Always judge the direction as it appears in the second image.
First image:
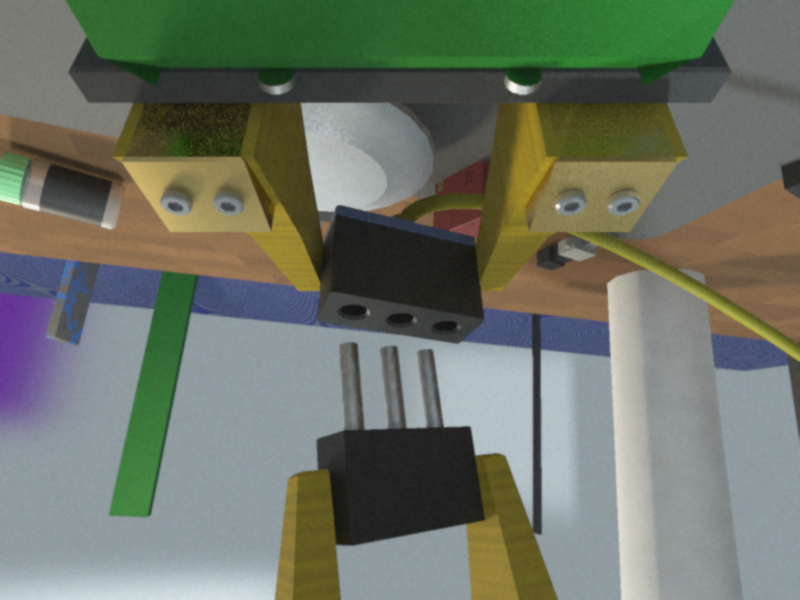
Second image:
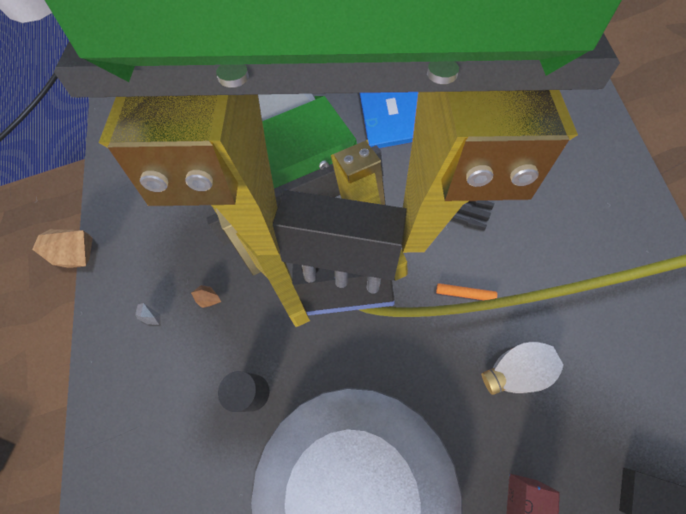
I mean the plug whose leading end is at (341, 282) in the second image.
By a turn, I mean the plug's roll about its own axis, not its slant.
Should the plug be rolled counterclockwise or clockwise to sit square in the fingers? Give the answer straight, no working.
Counterclockwise
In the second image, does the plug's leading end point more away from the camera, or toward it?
Away
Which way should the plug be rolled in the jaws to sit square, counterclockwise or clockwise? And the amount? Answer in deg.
Counterclockwise, 11.9 degrees
